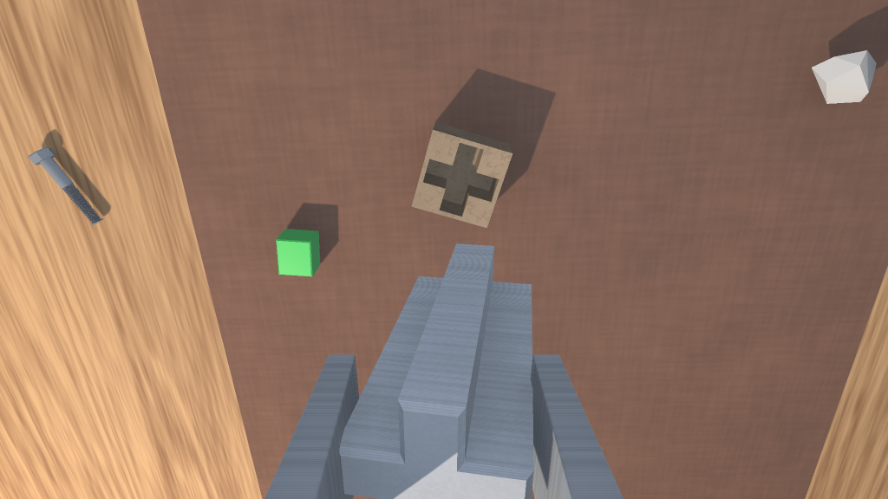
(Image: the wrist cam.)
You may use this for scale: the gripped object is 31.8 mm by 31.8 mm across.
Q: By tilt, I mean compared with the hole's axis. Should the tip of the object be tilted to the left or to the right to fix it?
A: The tip should be tilted to the left.
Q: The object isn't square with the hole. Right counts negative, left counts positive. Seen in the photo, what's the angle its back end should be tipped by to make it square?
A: -7°
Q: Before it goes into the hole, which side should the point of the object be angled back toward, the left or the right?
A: It should be angled back toward the left.
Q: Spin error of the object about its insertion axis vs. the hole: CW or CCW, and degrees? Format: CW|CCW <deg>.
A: CCW 16
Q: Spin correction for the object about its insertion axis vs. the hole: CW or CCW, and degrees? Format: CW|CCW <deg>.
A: CW 16
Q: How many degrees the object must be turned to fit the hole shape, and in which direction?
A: 16° clockwise
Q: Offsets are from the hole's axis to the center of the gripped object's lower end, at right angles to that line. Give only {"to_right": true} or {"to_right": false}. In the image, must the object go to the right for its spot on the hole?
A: {"to_right": false}
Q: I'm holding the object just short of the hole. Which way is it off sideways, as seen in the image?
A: Right.
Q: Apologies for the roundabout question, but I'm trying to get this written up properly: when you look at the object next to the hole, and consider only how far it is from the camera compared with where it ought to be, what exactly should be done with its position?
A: Move it closer to the camera
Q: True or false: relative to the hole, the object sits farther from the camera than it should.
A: True
